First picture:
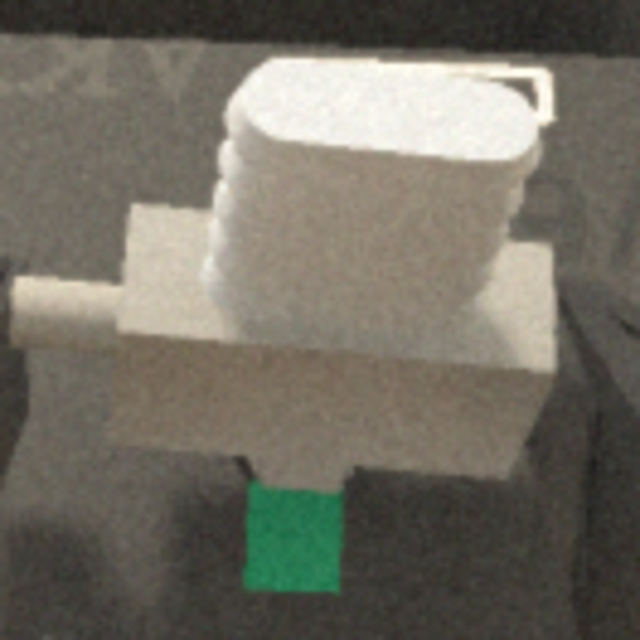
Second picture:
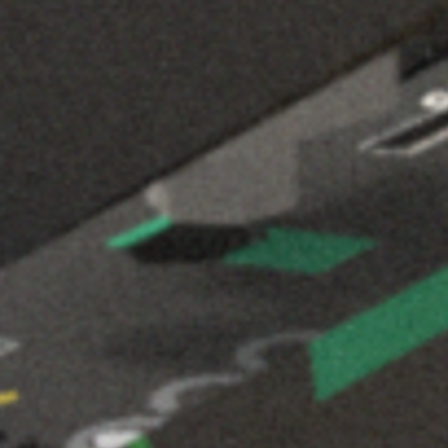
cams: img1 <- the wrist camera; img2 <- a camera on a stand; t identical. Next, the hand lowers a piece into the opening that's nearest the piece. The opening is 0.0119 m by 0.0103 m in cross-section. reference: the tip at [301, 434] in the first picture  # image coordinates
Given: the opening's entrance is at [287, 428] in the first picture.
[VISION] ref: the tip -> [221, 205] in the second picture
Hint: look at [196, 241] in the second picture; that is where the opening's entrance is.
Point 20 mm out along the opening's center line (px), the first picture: [295, 276]
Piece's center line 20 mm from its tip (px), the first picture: [338, 297]
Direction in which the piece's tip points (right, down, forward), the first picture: [-0.11, 0.55, 0.83]
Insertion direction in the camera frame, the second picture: [0.10, 0.96, 0.27]
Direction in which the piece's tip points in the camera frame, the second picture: [-0.01, 0.97, 0.23]
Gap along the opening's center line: 3 mm
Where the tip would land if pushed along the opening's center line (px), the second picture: [226, 239]
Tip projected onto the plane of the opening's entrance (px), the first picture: [299, 452]

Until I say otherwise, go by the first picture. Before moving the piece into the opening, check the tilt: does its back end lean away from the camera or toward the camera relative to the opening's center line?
Toward

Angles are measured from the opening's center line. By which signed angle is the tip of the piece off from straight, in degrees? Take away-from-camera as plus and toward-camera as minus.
+4°

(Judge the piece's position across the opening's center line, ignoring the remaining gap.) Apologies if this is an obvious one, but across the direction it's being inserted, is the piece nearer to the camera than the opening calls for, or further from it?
nearer

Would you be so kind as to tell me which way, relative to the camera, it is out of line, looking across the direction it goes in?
Toward the camera
